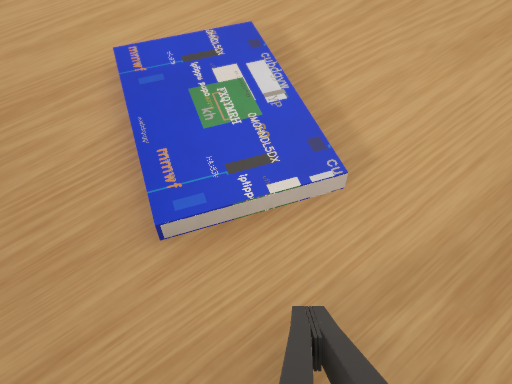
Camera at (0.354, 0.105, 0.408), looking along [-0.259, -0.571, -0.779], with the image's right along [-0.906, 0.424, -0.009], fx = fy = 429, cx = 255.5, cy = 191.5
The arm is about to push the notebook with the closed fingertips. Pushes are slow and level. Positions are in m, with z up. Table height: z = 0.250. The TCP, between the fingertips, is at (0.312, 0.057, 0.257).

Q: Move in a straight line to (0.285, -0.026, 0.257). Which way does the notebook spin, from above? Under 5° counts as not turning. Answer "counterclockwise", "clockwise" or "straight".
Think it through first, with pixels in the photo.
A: The push goes from (308, 320) to (273, 151).
In the photo, it goes mostly up.
The center of mass is at (214, 109).
The push's line passes right of the center of mass.
Pushing up, right of the center of mass, turns it counterclockwise.
Answer: counterclockwise

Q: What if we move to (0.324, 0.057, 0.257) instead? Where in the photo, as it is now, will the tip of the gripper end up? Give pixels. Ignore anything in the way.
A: (278, 337)

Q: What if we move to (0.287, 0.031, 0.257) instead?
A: (329, 241)

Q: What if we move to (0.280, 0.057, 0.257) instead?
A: (381, 286)
